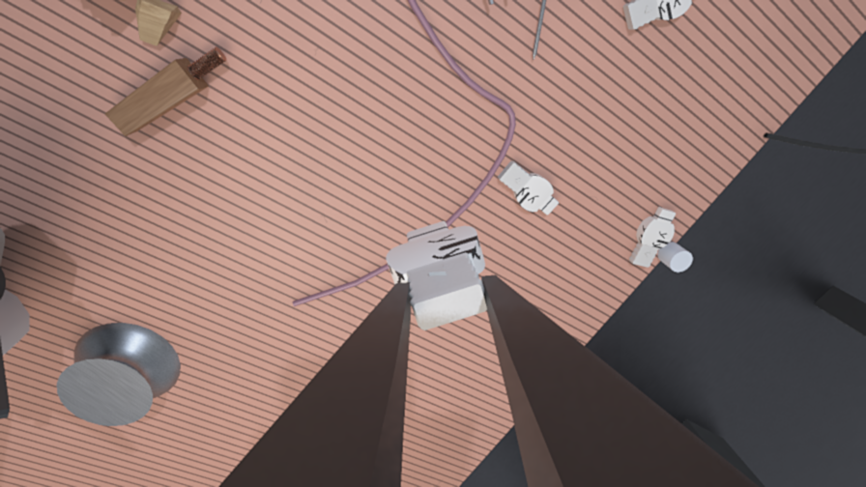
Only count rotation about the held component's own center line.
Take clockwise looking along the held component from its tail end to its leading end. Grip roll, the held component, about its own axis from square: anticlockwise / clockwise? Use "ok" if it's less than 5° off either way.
anticlockwise
